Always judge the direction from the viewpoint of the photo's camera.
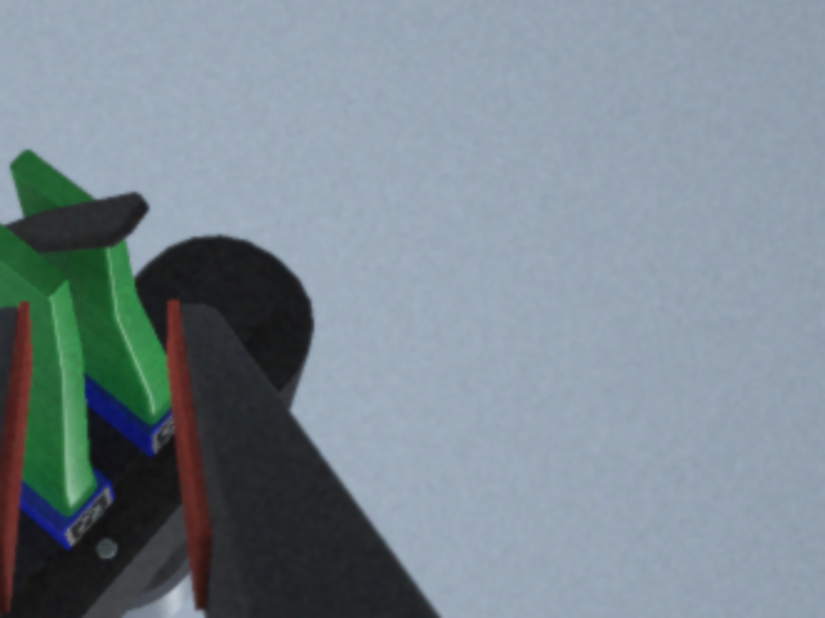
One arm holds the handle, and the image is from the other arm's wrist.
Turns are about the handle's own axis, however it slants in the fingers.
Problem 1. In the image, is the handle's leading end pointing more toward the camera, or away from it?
Toward

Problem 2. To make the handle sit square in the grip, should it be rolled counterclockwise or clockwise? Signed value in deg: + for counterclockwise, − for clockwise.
-7.7
